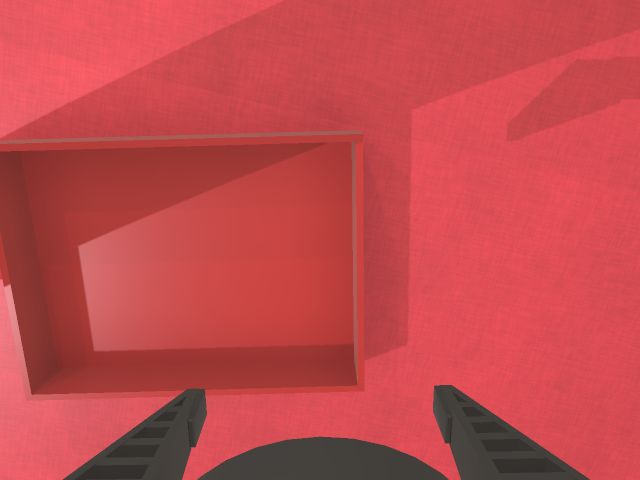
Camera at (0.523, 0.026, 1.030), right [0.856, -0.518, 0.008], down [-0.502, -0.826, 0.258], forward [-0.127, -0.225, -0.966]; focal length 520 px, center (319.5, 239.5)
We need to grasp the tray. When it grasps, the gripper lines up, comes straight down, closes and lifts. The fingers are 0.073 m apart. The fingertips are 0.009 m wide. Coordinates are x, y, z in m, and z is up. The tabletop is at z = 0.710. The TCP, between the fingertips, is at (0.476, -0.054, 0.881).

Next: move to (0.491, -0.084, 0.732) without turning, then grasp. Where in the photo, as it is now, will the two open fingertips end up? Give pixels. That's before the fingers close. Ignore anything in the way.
(304, 289) and (424, 287)

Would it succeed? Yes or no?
Yes

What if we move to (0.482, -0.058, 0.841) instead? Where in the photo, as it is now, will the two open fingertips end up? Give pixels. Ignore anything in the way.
(246, 344) and (430, 342)

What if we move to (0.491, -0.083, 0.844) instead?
(297, 387) and (480, 385)

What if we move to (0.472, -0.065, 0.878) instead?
(215, 426) and (434, 422)

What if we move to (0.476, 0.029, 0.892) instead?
(22, 189) and (296, 185)
